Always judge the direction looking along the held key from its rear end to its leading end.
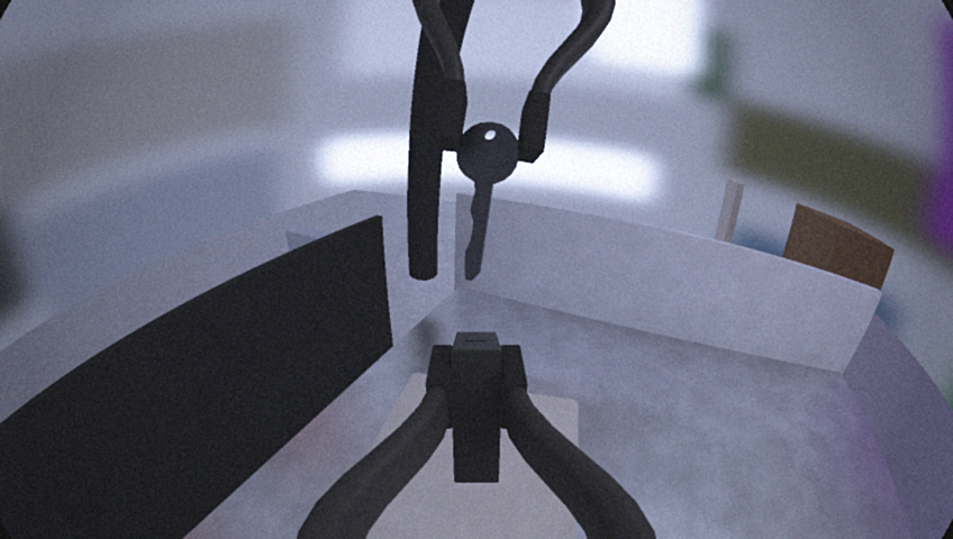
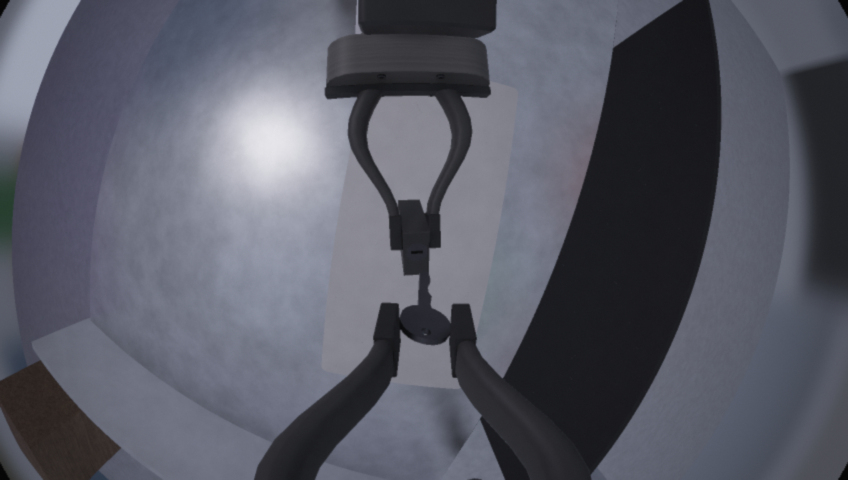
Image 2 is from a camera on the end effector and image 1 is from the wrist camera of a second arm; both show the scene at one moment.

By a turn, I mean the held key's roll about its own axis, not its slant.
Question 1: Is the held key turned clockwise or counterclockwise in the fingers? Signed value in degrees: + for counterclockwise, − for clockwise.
-16

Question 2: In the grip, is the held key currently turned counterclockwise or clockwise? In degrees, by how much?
16 deg clockwise

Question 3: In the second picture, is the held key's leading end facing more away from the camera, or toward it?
away
